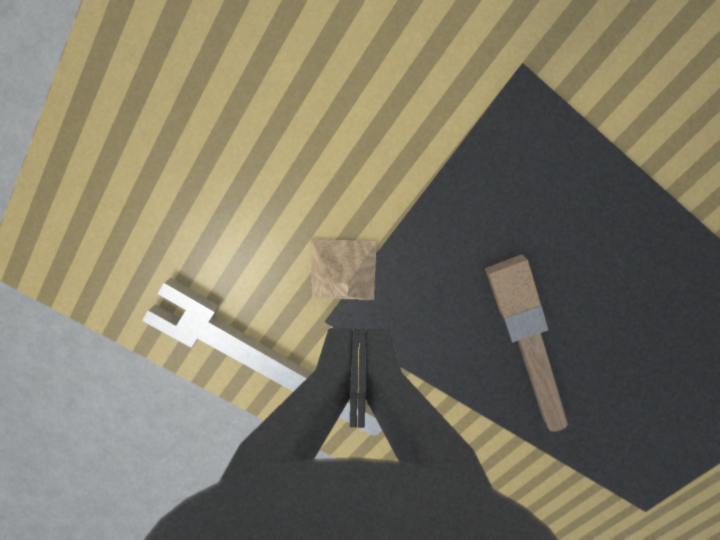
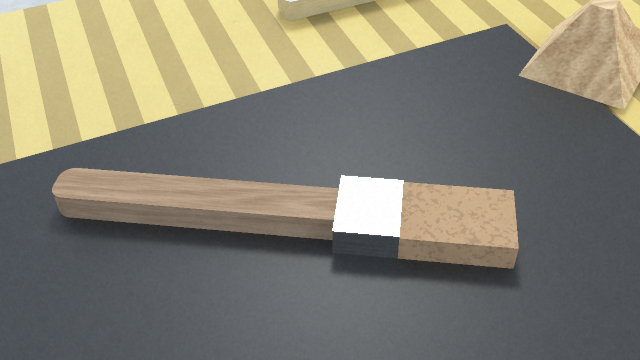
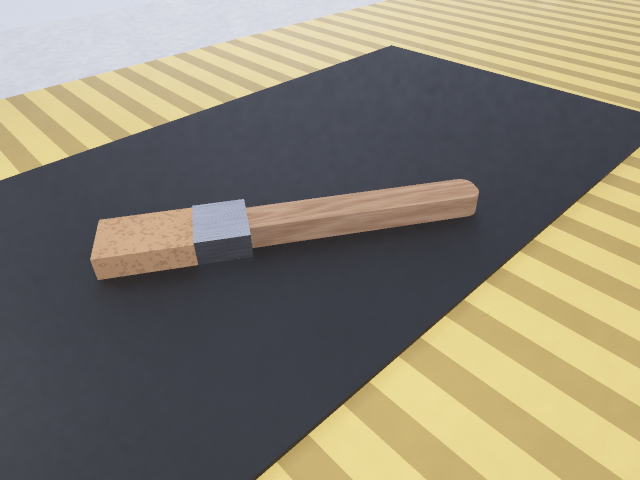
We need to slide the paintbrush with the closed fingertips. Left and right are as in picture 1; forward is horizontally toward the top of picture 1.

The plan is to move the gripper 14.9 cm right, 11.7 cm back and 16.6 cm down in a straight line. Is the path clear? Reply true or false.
false
